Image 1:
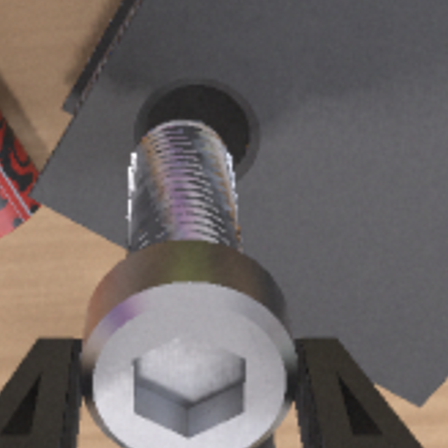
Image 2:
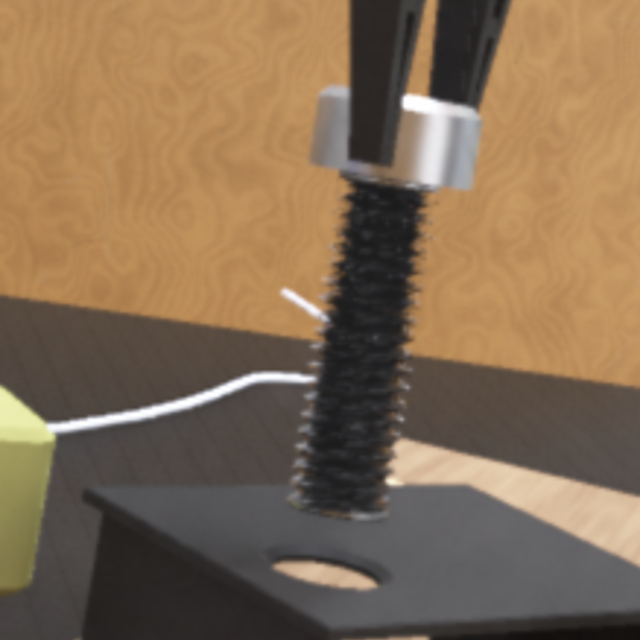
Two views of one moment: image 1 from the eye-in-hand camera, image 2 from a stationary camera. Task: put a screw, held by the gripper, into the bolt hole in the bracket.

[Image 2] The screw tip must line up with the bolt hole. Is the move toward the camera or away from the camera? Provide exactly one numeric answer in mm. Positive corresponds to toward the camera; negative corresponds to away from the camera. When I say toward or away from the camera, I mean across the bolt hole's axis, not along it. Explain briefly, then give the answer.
Image 2: tip at [337, 511], bolt hole at [327, 565]
Image 1: tip at [181, 165], bolt hole at [196, 137]
Let g be the gap along the axis, d the offset away from image 2's camera, and s the offset to the right in image 2
s ≈ -0.1 mm
In image 2 it looks 8.3 mm out along the axis: 0.96 g + 0.27 d = 8.3
In image 1 it looks -1.7 mm across the axis (right is positive): 0.89 d + 0.46 s = -1.7
Solving: g = 9.2 mm, d = -1.9 mm
Answer: -1.9
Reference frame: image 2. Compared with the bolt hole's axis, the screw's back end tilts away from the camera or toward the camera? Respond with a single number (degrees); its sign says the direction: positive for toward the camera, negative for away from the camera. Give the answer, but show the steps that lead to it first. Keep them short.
If it were straight, the screw would be seen about 75° from end-on
It's seen about 82° from end-on
Its back end leans 82 - 75 = 7° away from the camera, so its tip points toward the camera
Answer: -7
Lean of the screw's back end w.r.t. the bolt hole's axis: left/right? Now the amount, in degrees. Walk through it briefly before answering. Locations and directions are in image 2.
Tip at [337, 511]
50 mm back along its center line: [388, 184]
If it were straight, that would be at [400, 189]
The difference has a component of 12.6 px left
At about 6.74 px/mm, that's 12.6 / 6.74 = 1.9 mm
Its back end leans asin(1.9 / 50) = 2° that way, so its tip points right
Answer: left, 2°
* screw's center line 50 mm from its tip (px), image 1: [187, 326]
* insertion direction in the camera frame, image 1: [0.10, -0.57, 0.81]
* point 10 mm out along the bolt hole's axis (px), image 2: [339, 503]
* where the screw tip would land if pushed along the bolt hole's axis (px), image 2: [326, 569]
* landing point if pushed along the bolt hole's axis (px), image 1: [185, 139]
